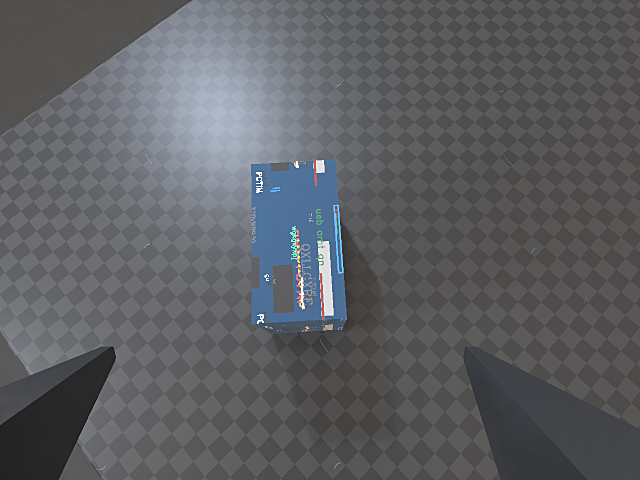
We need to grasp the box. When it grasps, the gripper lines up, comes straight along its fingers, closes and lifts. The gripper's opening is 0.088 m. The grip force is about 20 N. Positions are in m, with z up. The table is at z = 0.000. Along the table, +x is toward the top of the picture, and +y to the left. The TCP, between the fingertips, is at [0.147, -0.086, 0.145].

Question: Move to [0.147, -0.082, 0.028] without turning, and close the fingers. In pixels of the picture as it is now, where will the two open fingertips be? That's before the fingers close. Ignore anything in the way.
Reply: [218, 356] and [383, 356]

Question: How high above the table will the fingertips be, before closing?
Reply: 0.028 m

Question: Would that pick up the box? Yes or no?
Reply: No
